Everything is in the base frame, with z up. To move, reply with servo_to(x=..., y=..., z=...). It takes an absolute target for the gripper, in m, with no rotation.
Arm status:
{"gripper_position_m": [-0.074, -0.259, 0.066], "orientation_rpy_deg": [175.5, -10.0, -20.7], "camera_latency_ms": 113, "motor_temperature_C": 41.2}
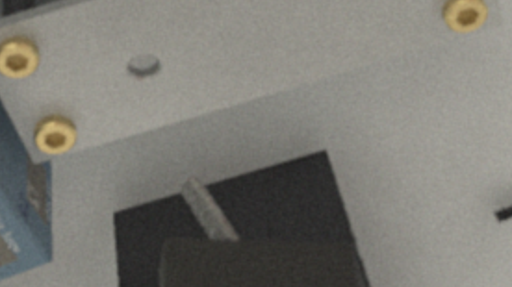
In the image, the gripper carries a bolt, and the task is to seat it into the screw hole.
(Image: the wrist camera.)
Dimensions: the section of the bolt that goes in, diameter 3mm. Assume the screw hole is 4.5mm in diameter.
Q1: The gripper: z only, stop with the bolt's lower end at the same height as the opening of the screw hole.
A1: servo_to(x=-0.074, y=-0.259, z=0.038)
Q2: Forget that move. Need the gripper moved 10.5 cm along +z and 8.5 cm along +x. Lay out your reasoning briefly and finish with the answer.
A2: Now at [-0.074, -0.259, 0.066]
Move by [0.085, 0.000, 0.105]
x: -0.074 + 0.085 = 0.011
y: -0.259 + 0.000 = -0.259
z: 0.066 + 0.105 = 0.171
So: servo_to(x=0.011, y=-0.259, z=0.171)
